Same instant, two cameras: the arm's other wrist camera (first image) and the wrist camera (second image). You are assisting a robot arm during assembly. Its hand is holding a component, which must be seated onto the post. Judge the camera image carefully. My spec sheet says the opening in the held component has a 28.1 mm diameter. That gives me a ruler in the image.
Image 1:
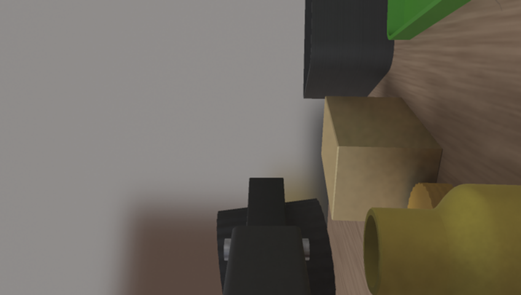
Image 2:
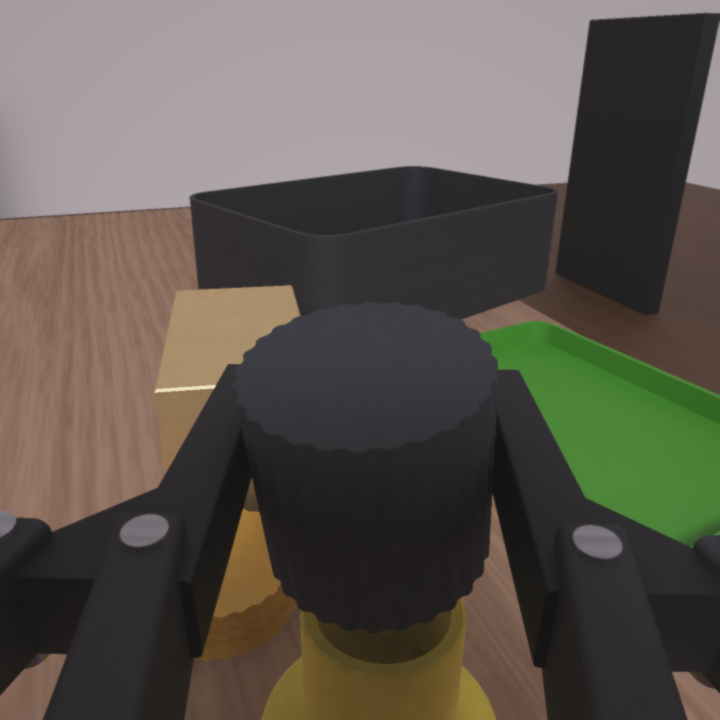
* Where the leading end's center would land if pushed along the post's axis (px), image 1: (370, 252)

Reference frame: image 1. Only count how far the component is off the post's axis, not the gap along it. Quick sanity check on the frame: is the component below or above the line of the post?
Below
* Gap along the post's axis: 15 mm
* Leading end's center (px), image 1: (323, 251)
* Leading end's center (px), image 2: (378, 535)
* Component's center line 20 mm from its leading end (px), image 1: (261, 259)

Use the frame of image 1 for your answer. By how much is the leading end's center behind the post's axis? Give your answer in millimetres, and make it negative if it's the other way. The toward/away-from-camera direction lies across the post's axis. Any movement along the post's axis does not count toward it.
1

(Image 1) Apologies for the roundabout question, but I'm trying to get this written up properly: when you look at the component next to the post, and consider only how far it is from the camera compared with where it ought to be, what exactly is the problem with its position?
It's too far from the camera
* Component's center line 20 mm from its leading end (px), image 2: (370, 435)

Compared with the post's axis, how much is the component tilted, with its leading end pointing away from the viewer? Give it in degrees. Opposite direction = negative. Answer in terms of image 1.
2.3
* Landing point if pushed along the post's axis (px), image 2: (376, 607)
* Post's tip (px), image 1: (370, 250)
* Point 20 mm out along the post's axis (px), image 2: (386, 507)
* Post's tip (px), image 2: (383, 607)

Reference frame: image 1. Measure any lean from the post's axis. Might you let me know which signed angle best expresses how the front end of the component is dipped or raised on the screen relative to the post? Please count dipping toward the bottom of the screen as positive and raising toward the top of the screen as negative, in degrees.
-9.5°

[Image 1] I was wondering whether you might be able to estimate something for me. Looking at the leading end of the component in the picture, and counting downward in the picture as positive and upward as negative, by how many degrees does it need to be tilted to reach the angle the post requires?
+9.5°
